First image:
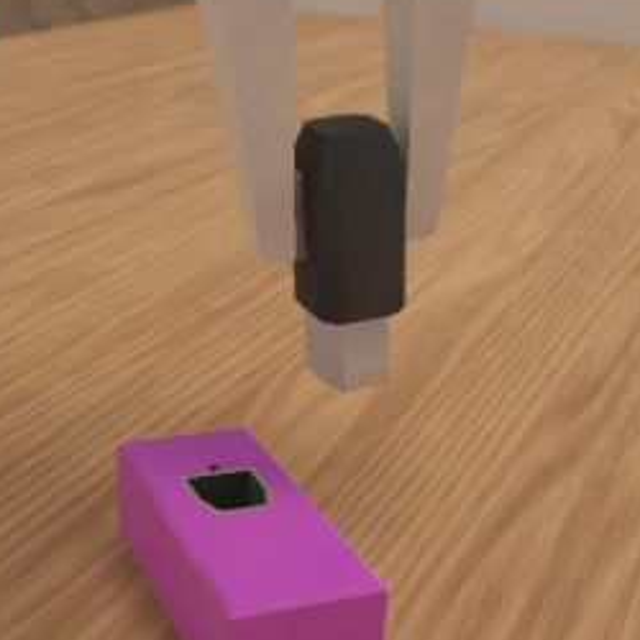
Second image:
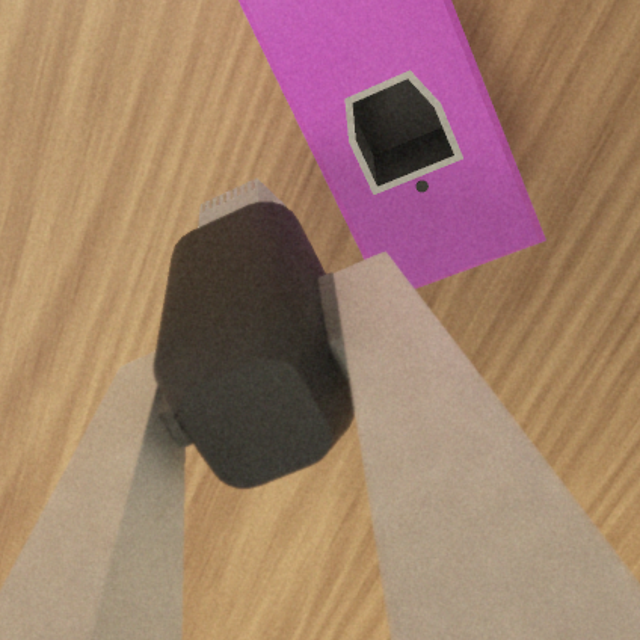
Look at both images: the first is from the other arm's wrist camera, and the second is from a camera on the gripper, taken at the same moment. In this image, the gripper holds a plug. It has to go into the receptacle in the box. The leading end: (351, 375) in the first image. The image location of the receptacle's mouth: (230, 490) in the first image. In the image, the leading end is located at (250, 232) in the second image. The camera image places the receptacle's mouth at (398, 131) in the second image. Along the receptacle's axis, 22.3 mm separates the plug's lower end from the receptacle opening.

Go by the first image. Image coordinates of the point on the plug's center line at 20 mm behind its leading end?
(349, 272)
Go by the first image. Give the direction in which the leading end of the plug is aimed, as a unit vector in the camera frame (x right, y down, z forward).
[0.04, 0.85, 0.52]
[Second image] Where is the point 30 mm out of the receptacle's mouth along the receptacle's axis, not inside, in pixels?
(414, 210)
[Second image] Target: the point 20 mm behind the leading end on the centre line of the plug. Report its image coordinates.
(252, 298)
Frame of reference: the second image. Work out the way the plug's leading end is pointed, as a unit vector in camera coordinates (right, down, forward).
[0.01, -0.39, 0.92]
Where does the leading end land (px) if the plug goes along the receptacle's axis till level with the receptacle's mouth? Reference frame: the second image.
(261, 172)
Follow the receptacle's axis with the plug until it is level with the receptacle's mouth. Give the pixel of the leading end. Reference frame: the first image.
(344, 481)
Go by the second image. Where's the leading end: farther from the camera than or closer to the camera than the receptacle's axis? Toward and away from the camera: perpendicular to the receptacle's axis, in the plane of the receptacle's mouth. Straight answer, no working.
Farther
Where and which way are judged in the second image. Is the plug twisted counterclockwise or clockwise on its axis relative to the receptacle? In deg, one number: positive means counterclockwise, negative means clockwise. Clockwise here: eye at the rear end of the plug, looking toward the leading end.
0
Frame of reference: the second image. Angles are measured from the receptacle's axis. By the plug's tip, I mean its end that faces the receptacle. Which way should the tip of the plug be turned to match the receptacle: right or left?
Right
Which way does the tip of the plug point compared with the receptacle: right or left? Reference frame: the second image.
Left
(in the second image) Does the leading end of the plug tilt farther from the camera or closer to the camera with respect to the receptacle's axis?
Farther
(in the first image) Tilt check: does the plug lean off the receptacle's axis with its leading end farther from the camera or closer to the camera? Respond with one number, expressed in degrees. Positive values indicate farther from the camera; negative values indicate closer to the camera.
2
